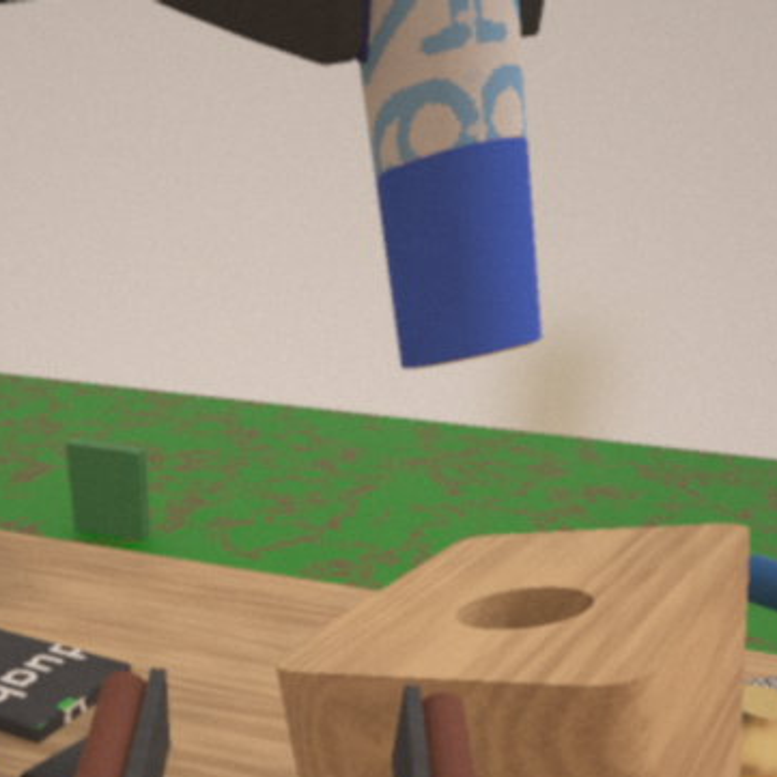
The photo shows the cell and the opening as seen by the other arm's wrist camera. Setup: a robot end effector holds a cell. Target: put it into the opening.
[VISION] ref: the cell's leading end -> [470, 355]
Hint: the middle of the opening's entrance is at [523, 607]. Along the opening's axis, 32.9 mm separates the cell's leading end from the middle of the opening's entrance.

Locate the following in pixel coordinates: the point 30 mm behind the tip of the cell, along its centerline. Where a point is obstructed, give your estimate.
[441, 76]
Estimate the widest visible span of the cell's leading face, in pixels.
143 px
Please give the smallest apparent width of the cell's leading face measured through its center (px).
8 px
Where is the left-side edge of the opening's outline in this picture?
[455, 615]
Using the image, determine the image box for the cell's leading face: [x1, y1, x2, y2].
[401, 340, 541, 370]
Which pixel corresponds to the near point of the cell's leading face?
[469, 359]
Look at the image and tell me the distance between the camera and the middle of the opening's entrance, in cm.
12.9 cm
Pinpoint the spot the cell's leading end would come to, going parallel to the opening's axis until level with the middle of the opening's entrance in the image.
[491, 598]
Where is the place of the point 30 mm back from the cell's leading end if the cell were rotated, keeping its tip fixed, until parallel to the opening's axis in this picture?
[445, 75]
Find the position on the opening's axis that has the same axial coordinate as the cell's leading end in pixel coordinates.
[504, 351]
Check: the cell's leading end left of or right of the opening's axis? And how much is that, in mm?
Left, 4.3 mm
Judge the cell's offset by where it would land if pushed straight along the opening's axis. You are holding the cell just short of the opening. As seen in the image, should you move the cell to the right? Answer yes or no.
Yes
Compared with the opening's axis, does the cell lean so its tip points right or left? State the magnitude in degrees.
Right, 1.0°
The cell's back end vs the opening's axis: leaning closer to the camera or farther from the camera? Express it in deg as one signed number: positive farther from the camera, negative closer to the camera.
-0.8
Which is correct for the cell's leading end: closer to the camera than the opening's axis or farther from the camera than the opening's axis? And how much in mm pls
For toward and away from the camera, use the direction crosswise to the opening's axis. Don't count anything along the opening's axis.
Farther, 6.4 mm
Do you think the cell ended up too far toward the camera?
No
